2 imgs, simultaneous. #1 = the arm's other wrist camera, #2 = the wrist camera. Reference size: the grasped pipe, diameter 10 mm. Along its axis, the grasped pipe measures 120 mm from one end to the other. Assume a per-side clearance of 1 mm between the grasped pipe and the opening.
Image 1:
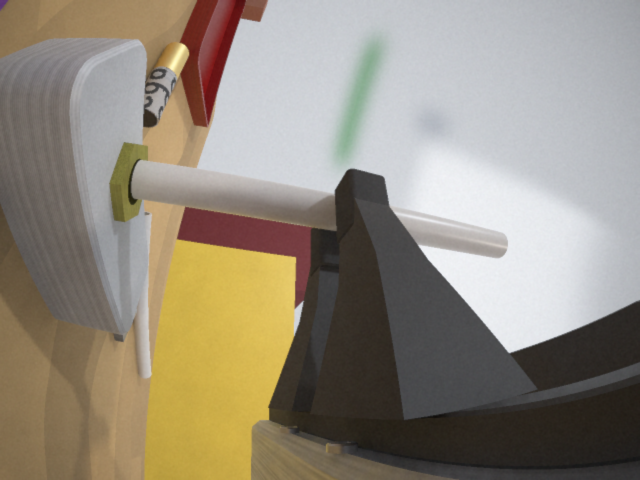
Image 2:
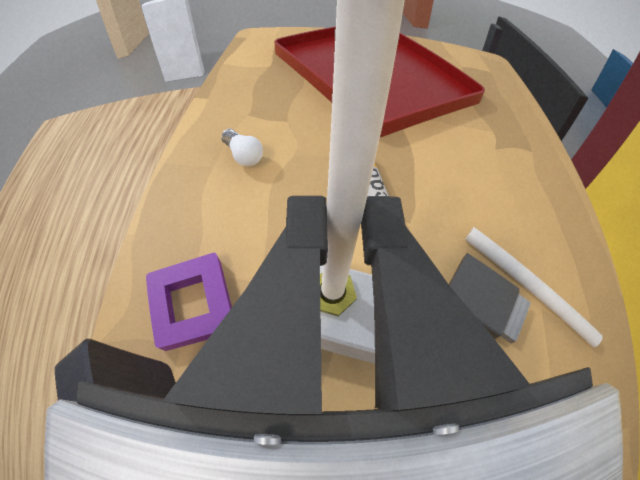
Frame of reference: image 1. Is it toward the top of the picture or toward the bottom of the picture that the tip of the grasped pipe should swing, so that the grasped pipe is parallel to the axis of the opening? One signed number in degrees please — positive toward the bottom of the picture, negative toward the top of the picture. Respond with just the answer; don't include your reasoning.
0

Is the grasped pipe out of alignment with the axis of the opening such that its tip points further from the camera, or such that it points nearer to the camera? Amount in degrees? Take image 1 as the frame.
0 degrees
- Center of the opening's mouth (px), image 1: (136, 181)
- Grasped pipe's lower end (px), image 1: (138, 179)
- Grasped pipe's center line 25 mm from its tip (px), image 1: (230, 193)
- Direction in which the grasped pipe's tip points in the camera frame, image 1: [-0.95, -0.15, -0.27]
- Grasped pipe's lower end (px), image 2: (333, 288)
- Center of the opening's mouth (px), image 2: (332, 291)
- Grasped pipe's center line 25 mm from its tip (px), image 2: (337, 263)
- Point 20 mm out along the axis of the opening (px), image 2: (335, 272)
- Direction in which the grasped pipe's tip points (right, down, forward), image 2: [0.00, 0.52, 0.86]
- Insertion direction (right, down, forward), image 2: [0.00, 0.52, 0.86]
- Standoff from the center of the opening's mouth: 0 mm
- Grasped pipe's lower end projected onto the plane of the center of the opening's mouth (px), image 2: (333, 288)
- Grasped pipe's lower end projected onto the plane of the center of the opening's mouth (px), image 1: (137, 179)
